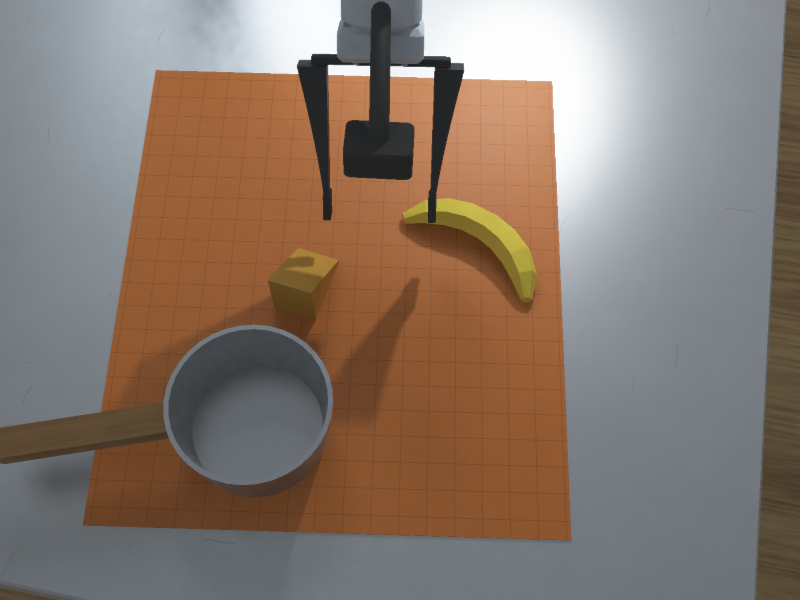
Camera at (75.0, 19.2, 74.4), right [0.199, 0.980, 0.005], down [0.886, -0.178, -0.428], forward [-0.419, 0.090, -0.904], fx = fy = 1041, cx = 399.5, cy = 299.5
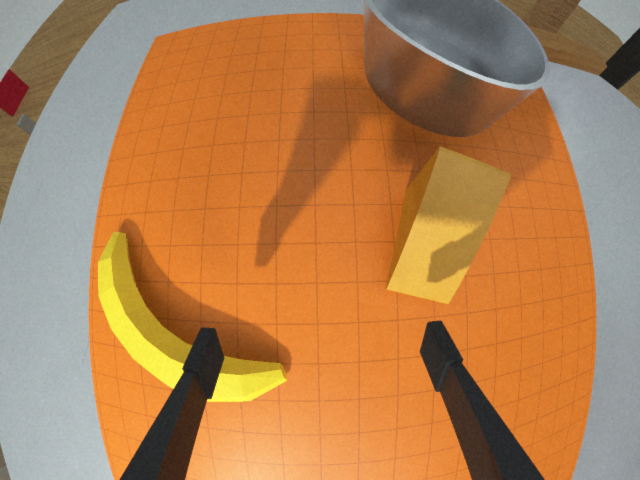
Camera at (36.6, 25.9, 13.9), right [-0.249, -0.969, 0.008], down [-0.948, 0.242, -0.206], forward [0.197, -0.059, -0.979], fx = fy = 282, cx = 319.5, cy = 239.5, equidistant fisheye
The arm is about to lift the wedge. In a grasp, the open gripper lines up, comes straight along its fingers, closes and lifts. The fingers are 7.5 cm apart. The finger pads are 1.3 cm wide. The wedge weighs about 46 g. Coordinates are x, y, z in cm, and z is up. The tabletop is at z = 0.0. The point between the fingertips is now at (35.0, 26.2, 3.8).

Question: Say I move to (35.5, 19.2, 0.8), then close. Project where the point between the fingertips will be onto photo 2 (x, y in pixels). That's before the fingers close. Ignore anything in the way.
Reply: (453, 282)

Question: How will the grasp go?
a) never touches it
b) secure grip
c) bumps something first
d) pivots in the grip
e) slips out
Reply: e
